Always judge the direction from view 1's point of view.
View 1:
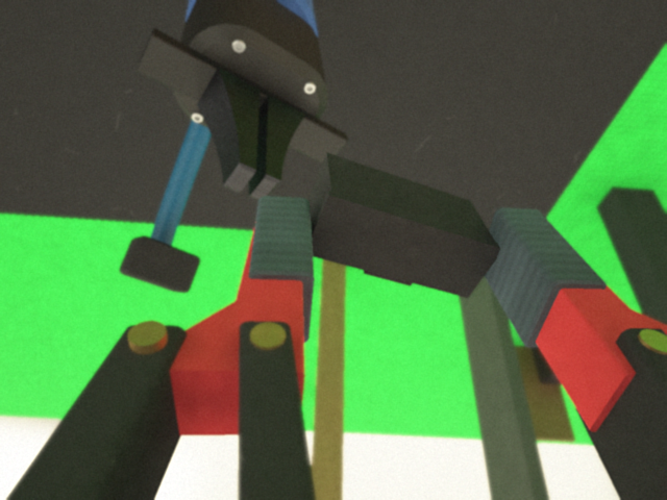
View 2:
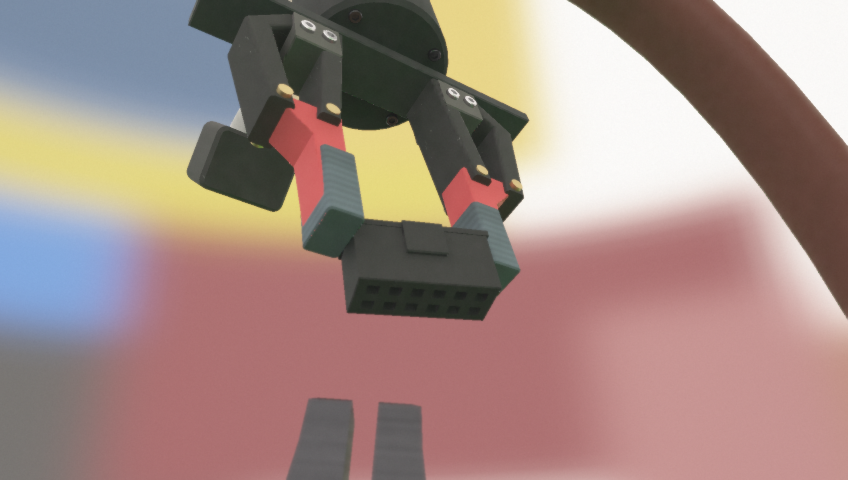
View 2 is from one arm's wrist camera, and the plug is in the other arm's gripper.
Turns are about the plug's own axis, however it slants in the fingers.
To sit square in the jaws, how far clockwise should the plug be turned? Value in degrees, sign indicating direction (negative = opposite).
-16
